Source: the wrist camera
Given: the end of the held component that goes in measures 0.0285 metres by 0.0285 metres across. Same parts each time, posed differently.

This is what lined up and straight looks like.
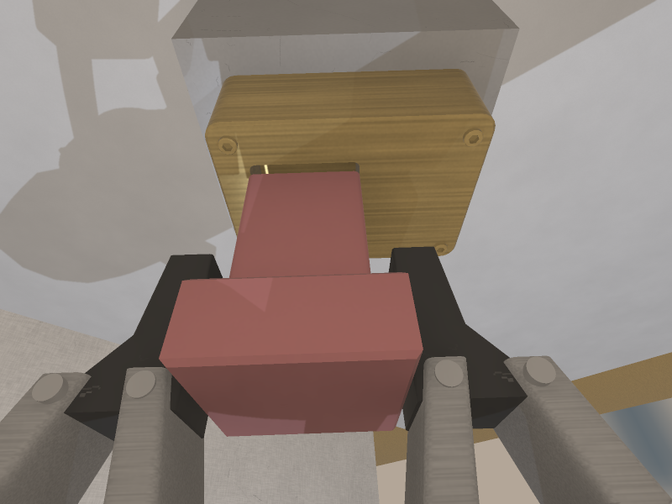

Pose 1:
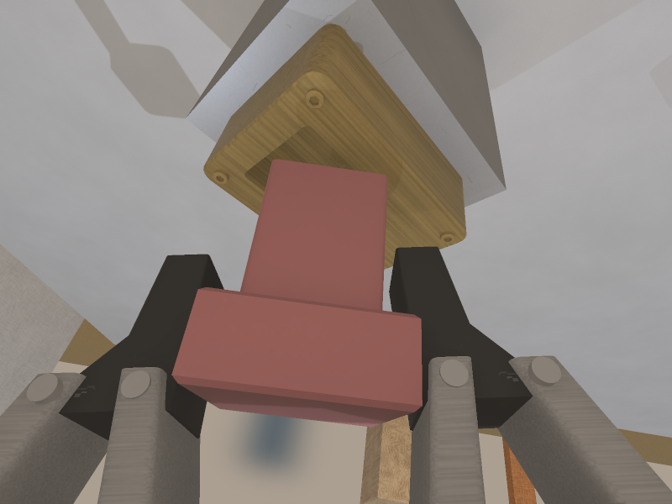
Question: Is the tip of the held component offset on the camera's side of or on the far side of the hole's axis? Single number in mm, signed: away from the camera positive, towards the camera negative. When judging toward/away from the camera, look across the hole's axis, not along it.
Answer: -4.0
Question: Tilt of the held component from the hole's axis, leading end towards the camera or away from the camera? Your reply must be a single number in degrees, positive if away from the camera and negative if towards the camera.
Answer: -6.5
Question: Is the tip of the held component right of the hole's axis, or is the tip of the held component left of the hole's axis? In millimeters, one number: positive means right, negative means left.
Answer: +5.8
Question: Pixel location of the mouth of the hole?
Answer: (309, 183)

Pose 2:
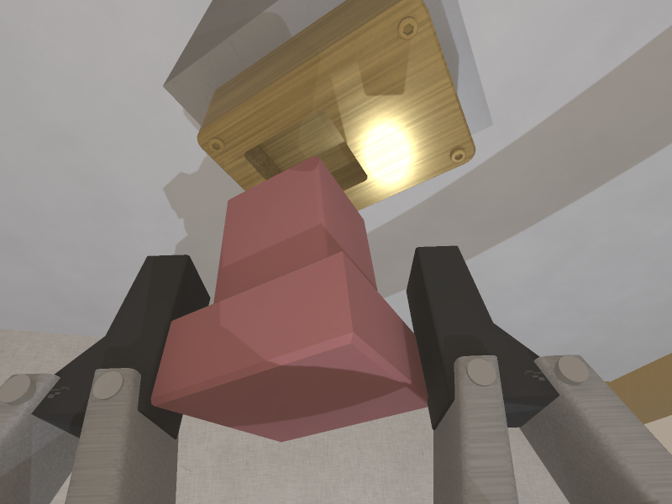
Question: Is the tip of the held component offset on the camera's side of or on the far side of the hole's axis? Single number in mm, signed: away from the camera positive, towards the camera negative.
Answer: +1.0
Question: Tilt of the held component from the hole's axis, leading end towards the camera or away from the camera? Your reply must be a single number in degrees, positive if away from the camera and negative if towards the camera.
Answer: -0.7
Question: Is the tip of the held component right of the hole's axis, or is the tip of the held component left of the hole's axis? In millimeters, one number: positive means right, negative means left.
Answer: -2.1
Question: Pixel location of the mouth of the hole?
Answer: (308, 167)

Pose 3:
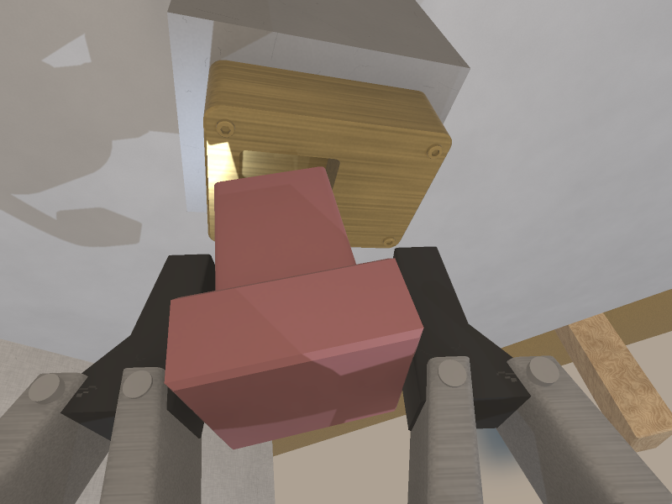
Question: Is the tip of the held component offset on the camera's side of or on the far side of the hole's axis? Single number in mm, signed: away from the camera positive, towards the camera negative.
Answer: -3.9
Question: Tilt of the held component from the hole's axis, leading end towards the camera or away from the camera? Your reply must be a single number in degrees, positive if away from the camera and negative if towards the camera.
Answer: +1.5
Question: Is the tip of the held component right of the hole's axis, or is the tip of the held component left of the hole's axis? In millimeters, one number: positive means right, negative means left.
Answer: -2.9
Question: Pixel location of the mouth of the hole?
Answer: (285, 193)

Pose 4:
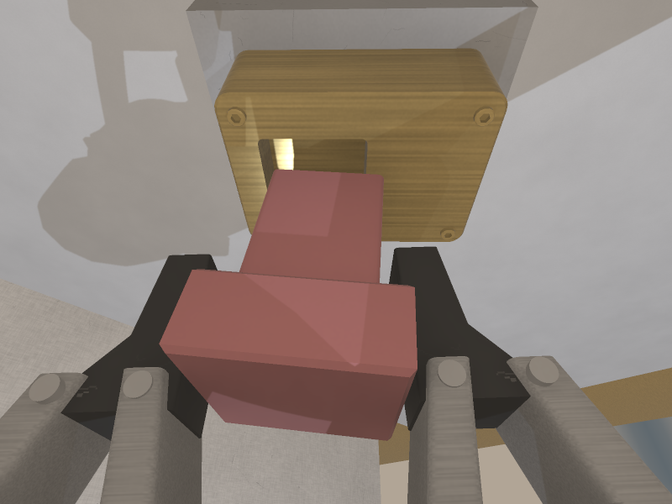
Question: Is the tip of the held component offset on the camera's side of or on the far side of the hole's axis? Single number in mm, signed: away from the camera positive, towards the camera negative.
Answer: +3.4
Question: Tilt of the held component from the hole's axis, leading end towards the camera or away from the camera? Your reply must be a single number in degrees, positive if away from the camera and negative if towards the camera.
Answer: -1.0
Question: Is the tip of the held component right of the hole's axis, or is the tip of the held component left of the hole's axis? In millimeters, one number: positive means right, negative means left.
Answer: +4.7
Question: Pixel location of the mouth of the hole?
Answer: (315, 183)

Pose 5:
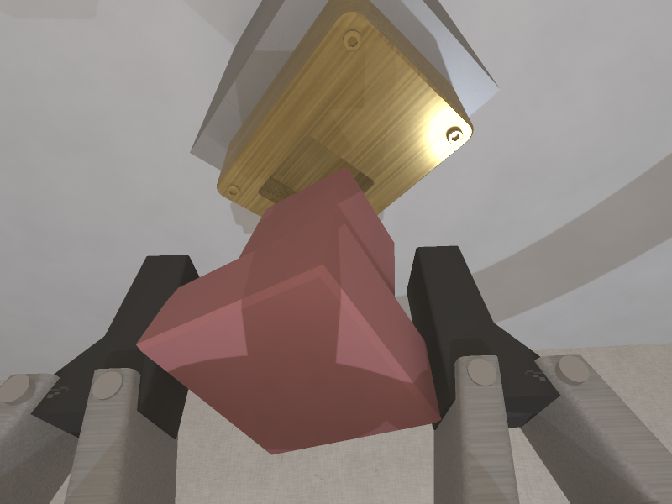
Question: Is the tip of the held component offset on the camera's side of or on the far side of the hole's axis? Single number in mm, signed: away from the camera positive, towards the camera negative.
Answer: -3.1
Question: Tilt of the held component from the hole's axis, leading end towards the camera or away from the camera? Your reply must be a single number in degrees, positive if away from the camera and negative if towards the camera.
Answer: +12.1
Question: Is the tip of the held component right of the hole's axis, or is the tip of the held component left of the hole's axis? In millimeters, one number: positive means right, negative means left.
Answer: +4.6
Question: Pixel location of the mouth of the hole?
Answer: (315, 187)

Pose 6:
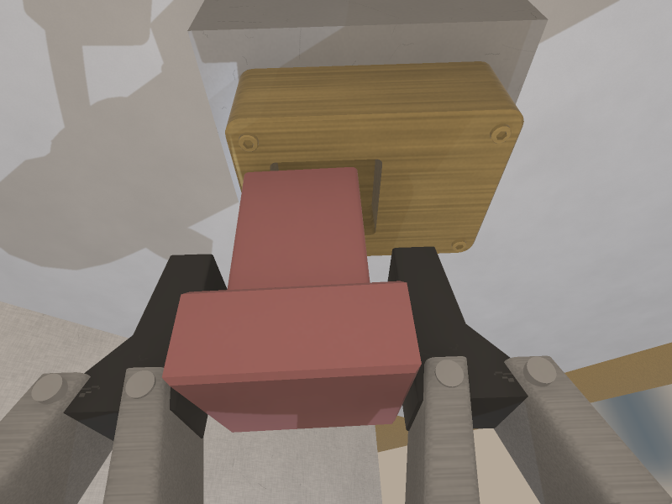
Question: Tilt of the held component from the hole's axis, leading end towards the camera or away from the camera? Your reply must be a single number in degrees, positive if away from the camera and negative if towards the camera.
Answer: -3.3
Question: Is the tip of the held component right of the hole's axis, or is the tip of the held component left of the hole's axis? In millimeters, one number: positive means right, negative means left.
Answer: -6.3
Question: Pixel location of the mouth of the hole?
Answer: (327, 202)

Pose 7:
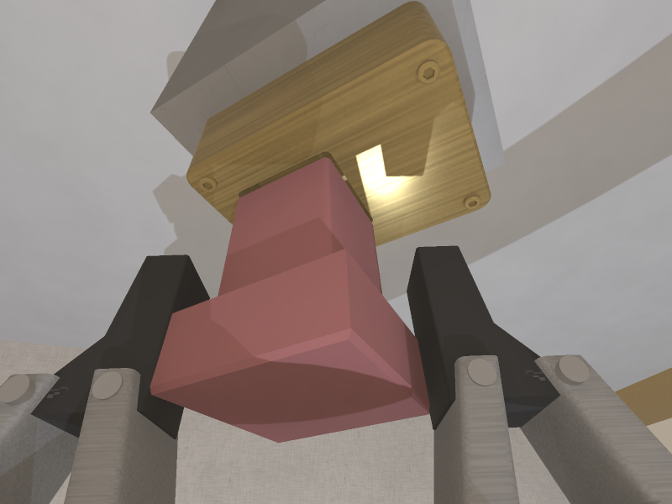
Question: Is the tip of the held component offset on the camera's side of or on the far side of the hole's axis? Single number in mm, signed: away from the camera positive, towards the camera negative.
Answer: 0.0
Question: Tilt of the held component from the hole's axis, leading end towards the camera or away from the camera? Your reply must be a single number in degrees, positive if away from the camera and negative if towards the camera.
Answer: +0.3
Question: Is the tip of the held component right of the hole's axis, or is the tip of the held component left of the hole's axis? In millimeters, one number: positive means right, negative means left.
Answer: 0.0
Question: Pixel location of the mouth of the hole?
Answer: (308, 208)
